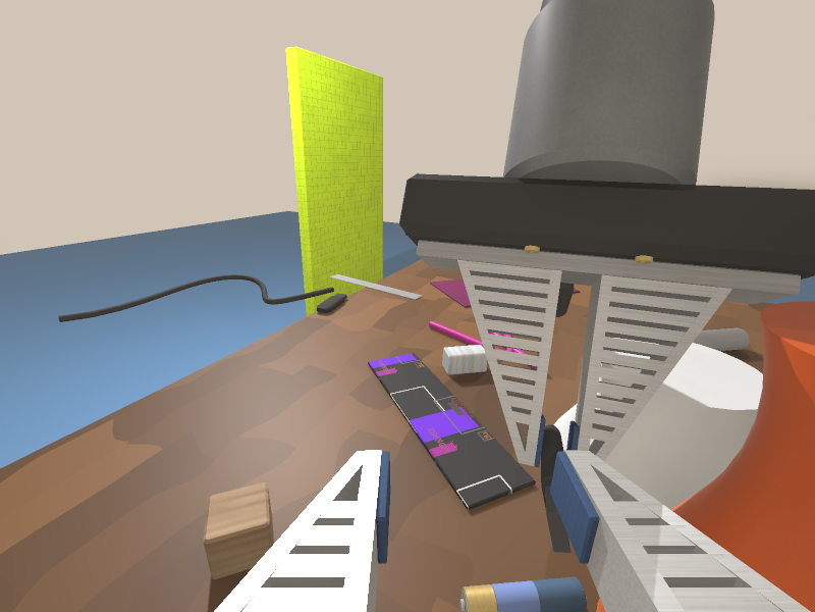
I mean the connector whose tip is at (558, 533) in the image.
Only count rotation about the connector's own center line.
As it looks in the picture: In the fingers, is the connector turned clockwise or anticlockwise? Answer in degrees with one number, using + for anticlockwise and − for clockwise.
17.7

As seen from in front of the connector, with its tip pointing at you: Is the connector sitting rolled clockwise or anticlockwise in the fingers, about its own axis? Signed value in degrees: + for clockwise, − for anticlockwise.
-17.7

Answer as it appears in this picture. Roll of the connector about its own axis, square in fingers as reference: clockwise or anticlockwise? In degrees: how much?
anticlockwise, 17.7°
